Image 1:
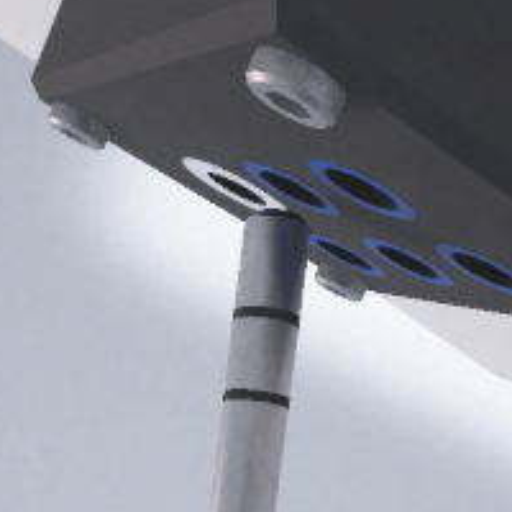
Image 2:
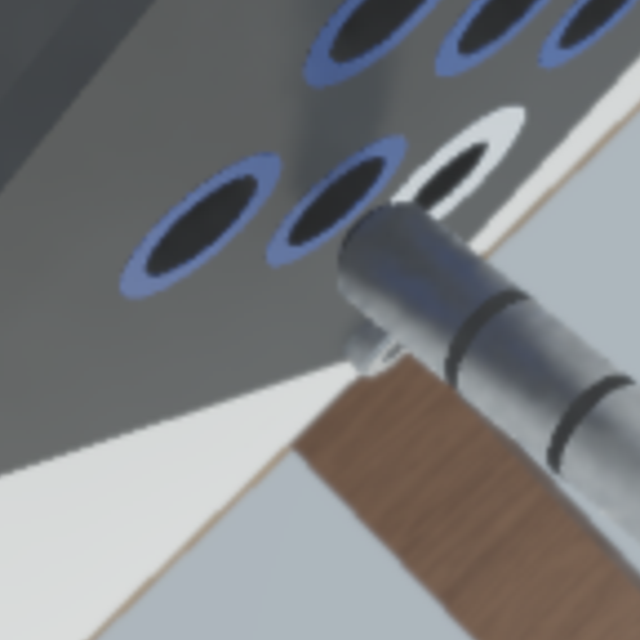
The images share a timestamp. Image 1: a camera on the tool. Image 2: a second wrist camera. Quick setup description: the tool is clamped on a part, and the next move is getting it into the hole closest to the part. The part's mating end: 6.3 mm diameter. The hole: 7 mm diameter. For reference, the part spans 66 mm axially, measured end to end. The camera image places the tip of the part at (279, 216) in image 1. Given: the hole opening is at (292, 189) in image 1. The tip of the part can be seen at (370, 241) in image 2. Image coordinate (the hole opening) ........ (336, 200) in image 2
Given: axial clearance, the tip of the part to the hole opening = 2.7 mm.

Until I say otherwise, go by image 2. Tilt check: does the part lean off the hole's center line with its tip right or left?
Left
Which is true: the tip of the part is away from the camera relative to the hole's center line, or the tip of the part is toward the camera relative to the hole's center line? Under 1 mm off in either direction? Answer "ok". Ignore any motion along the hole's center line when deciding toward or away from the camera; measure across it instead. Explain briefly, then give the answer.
Image 2: tip at (370, 241), hole at (336, 200)
Image 1: tip at (279, 216), hole at (292, 189)
Let g be the gap along the axis, d the offset away from image 2's camera, and s the offset to the right in image 2
s ≈ -0.2 mm
In image 2 it looks 2.6 mm out along the axis: 0.97 g + 0.25 d = 2.6
In image 1 it looks -0.1 mm across the axis (right is positive): -0.7 d + 0.72 s = -0.1
Solving: g = 2.7 mm, d = -0.1 mm
Answer: ok
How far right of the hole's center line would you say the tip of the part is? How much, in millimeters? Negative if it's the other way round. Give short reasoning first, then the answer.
Tip at (370, 241), hole at (336, 200)
Gap along the axis ≈ 2.7 mm
Pushed straight in, it lands at (334, 202)
Its miss has a component of 2.8 px left
Scale that way ≈ 18.73 px/mm
Offset = 2.8 / 18.73 = 0.1 mm
Answer: -0.1
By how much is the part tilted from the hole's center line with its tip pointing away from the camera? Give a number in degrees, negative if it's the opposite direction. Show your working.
If it were straight, the part would be seen about 77° from end-on
It's seen about 58° from end-on
Its rear end leans 77 - 58 = 19° toward the camera, so its tip points away from the camera
Answer: +19
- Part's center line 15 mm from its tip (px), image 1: (258, 379)
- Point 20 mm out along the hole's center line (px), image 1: (201, 390)
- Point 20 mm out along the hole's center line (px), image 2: (596, 480)
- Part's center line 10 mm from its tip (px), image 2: (502, 350)
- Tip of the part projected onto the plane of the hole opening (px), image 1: (291, 188)
